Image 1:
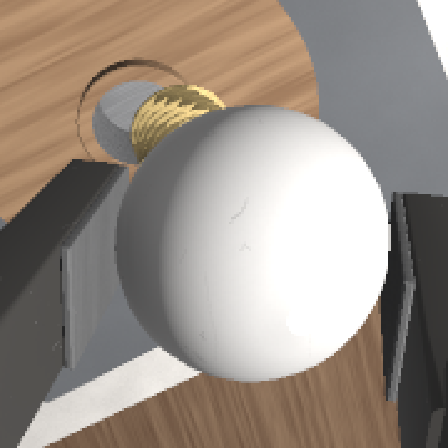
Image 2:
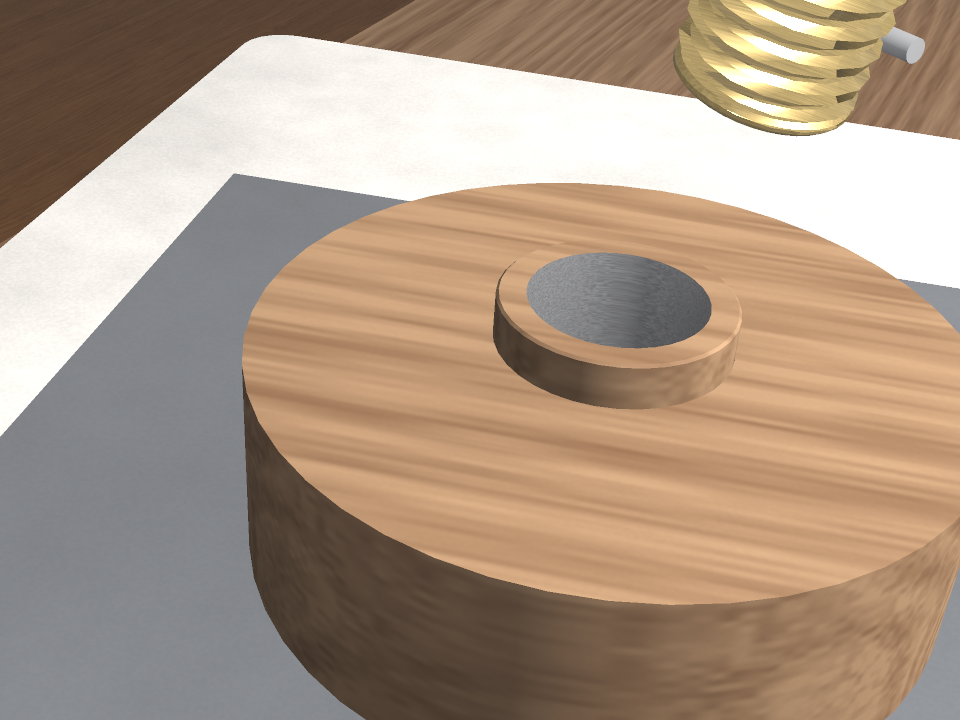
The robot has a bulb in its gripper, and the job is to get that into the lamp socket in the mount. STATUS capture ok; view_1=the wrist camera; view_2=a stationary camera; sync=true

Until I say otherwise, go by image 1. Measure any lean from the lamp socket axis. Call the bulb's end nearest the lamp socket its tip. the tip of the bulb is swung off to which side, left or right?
left
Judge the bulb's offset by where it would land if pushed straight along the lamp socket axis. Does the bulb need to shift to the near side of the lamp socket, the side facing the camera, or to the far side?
far
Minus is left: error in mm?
11 mm
